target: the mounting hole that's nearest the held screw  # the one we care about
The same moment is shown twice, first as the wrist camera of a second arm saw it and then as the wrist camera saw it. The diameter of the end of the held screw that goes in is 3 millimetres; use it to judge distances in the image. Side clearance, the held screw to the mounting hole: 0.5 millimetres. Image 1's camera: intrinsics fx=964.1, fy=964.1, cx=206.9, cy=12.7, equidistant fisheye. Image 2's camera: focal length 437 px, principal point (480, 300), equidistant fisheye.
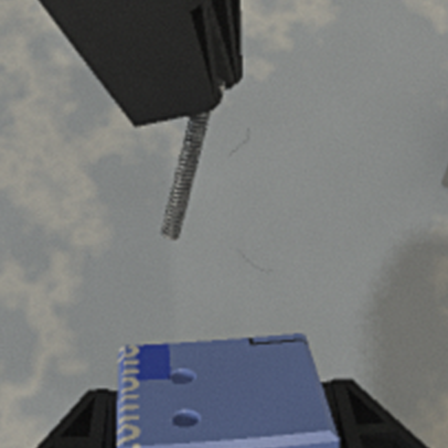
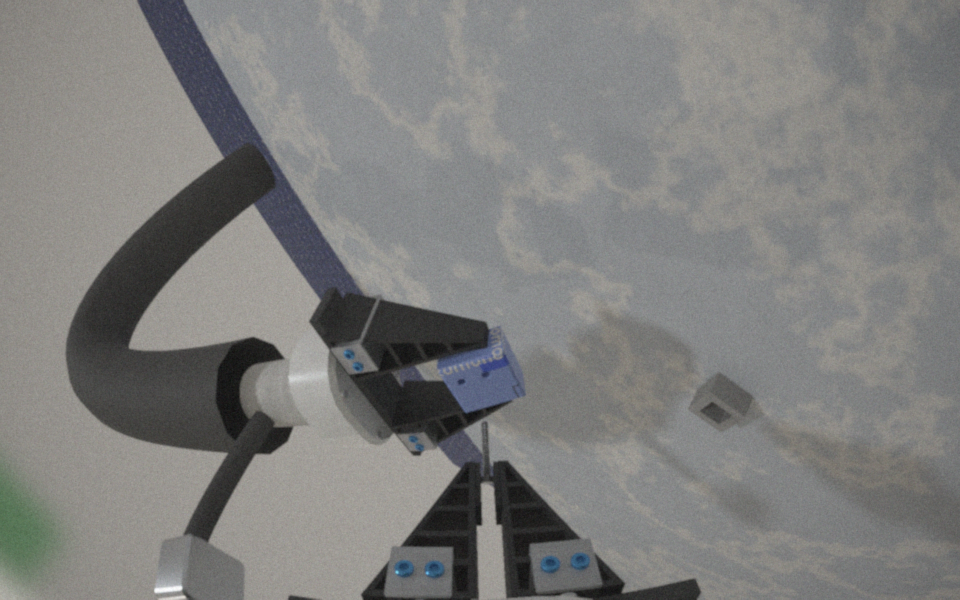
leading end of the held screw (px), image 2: (484, 422)
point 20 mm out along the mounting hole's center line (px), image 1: (174, 268)
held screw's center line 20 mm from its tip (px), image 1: (199, 115)
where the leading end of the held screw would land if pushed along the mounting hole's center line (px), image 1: (179, 382)
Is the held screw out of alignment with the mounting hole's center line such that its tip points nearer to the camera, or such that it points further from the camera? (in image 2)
nearer
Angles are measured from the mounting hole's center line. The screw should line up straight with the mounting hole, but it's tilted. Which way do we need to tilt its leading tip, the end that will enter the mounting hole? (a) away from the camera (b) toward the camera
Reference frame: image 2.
a
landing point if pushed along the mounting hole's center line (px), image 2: (482, 375)
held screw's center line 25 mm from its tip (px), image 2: (487, 481)
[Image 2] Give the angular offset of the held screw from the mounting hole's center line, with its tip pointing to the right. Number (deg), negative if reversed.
0
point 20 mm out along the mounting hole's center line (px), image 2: (488, 409)
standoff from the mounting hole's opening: 26.5 mm
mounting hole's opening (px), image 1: (181, 376)
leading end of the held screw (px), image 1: (169, 235)
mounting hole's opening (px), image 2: (486, 375)
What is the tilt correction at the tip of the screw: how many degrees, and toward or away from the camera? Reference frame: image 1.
5° toward the camera
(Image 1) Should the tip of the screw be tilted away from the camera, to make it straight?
No
